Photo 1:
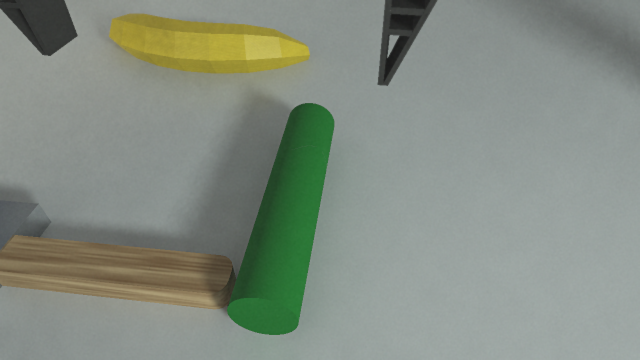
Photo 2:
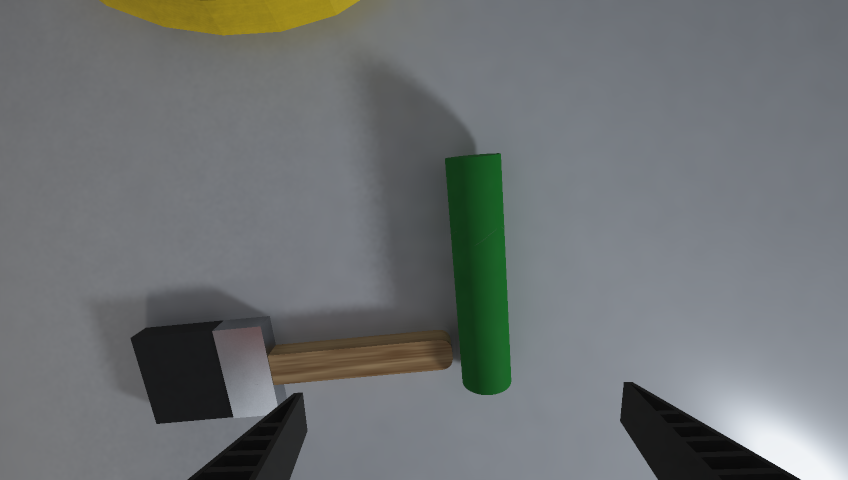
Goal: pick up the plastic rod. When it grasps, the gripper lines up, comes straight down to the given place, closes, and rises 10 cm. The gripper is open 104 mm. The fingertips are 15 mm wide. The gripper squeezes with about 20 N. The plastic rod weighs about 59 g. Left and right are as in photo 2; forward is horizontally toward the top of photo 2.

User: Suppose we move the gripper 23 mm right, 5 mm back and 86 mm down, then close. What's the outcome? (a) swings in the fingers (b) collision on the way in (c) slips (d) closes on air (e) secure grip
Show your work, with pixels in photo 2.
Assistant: Open fingertips: [394, 315] and [586, 309]
Their height above the table: 6 mm
Way in: clear.
The fingers overlap it by 20 mm from their tips.
Width at the pads: 28 mm
Once gripped, the pads press on it about 5° from head-on.
Weight: about 59 g
Center of mass: [480, 275], 24 mm horizontally from the middle of where it's gripped
The pads can hold that.
Answer: e
